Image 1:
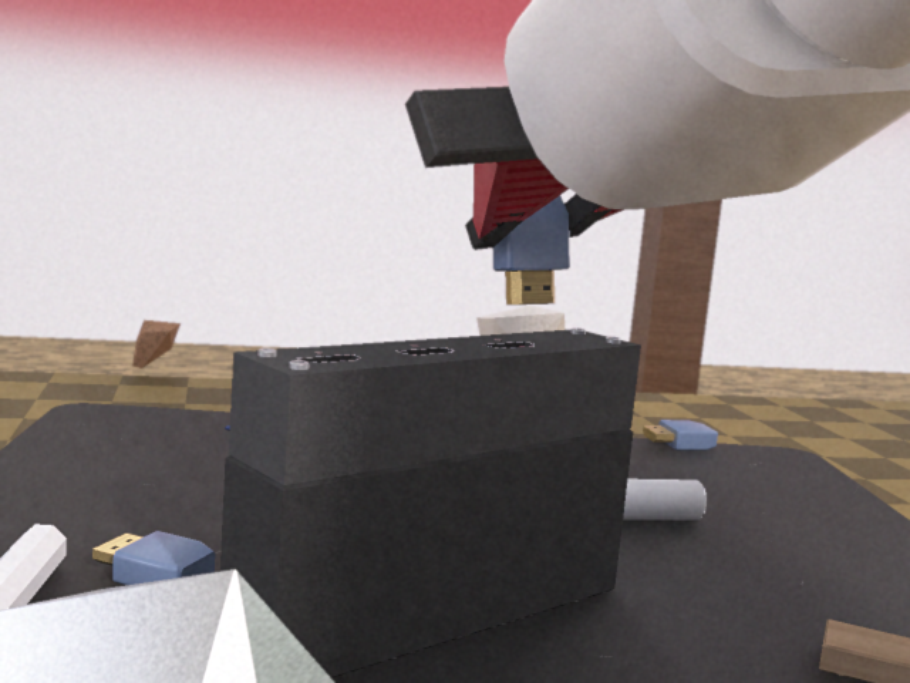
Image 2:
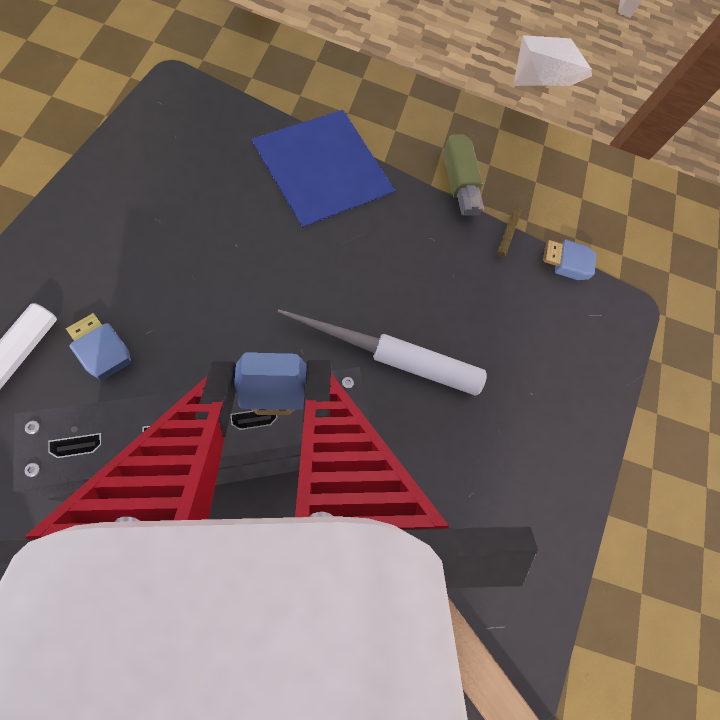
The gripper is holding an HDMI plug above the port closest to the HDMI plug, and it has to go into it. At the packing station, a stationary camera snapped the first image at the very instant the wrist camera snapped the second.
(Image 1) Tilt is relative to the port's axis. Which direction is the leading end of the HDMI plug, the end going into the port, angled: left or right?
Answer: right
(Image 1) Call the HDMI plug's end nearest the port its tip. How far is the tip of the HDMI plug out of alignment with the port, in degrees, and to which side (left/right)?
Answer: 7 degrees, right
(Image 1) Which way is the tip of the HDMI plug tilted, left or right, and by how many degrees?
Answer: Right, 7 degrees
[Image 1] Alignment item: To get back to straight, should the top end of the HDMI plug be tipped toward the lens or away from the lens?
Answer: The top end should be tipped 8° toward the lens.
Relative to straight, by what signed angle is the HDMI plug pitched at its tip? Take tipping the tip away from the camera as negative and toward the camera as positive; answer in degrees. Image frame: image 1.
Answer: +8°
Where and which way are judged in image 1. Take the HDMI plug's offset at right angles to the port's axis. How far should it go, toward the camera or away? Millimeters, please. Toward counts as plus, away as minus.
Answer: +4.6 mm
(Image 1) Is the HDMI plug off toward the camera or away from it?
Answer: away
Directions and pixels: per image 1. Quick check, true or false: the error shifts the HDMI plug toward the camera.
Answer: False
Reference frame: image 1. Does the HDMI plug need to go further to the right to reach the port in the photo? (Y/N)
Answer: N
